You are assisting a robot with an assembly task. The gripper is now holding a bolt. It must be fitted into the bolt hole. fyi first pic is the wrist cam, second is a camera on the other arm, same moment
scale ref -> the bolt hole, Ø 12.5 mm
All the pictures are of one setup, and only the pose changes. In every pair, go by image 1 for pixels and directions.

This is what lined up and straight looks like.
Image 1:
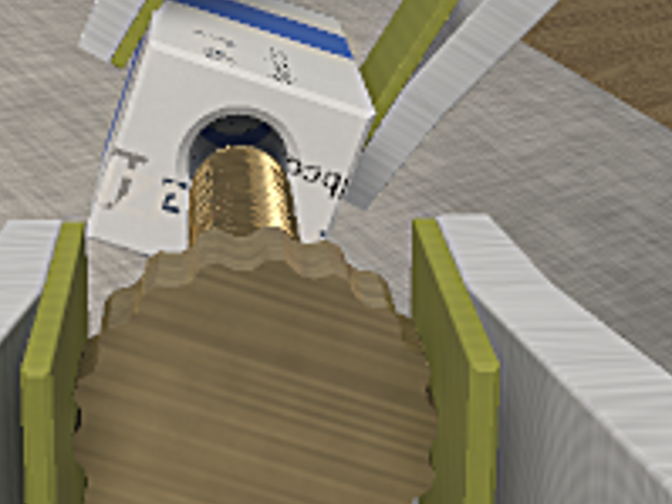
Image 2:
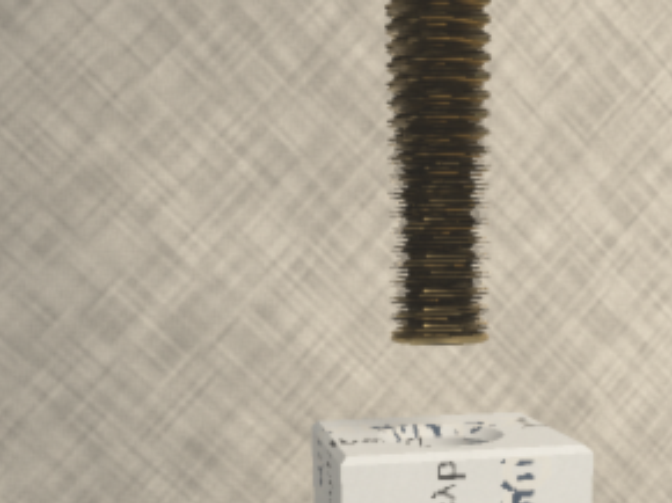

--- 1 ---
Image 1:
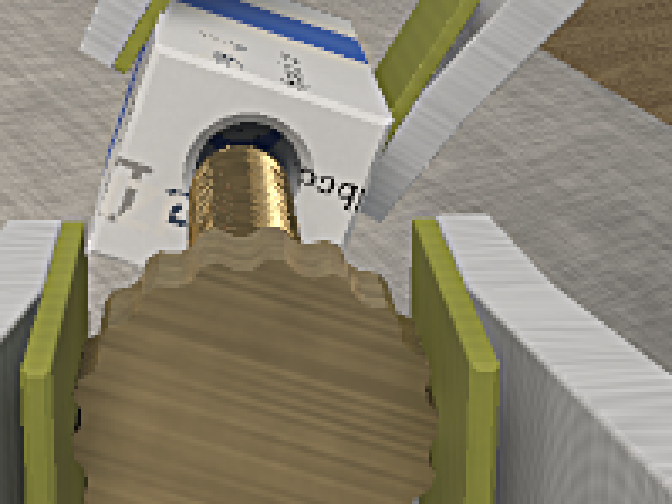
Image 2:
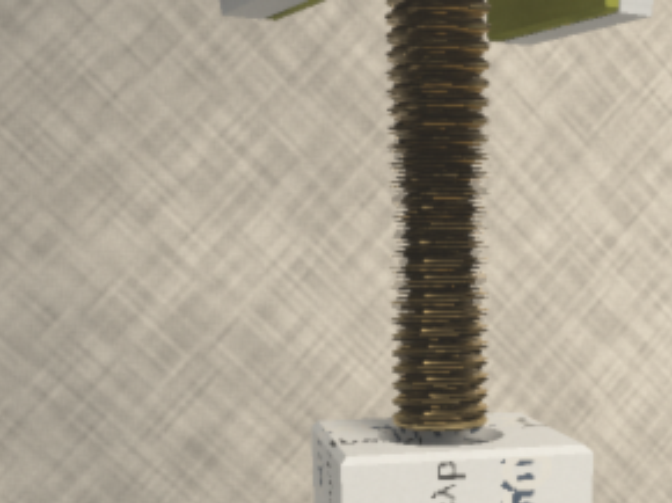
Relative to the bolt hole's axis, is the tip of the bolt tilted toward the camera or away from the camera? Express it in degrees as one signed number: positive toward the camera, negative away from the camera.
0.0

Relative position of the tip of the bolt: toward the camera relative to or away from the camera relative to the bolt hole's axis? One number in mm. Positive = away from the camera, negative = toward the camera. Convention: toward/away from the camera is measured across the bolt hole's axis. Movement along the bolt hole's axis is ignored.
+2

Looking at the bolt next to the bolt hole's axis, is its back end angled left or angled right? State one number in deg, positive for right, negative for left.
0.0

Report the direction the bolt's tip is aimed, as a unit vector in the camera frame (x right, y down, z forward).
[-0.01, -0.26, 0.96]

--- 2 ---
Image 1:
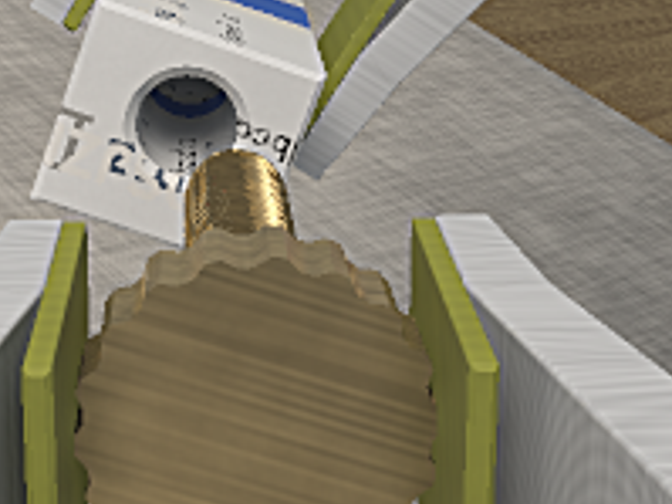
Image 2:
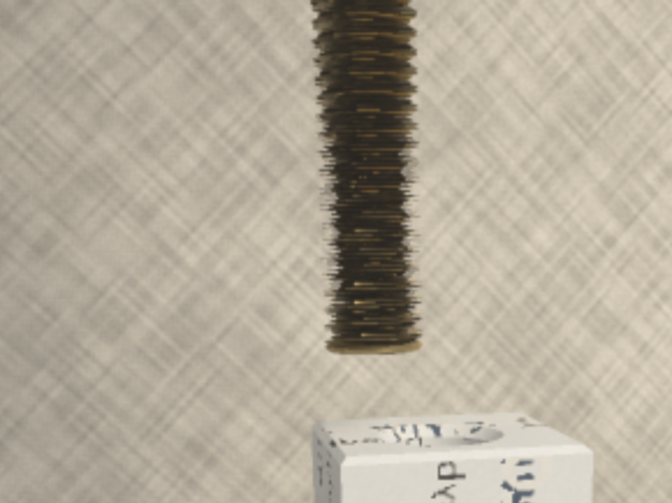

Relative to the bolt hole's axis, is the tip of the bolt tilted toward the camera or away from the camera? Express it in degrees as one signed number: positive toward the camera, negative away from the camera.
-0.1

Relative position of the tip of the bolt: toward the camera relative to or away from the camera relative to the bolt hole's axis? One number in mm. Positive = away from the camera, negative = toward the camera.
+6

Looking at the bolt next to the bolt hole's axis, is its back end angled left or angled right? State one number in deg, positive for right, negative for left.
+0.6

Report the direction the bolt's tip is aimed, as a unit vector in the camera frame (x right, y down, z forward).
[-0.02, -0.25, 0.97]

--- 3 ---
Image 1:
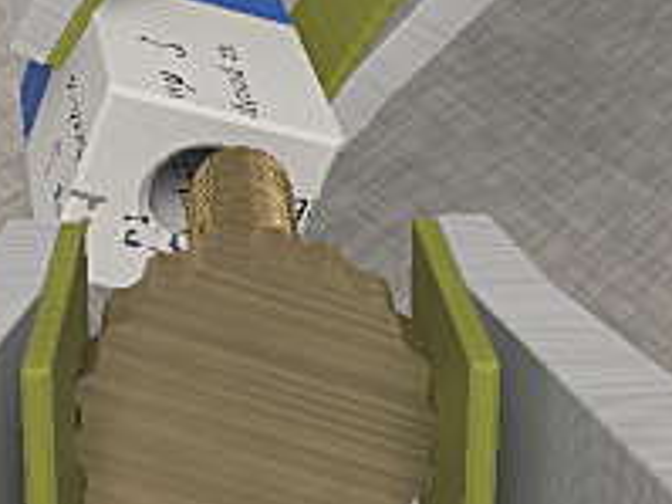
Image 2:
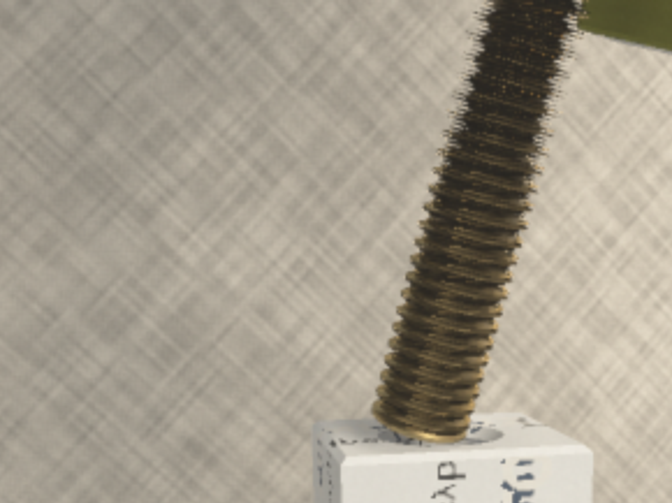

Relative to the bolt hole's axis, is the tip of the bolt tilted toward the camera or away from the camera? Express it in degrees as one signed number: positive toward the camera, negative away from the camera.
-16.9

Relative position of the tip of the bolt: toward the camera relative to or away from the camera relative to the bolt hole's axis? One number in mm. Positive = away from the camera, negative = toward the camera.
-1

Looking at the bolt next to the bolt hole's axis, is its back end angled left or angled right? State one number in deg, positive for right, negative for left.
-4.5

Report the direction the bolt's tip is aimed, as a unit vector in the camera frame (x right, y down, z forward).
[-0.01, -0.26, 0.96]
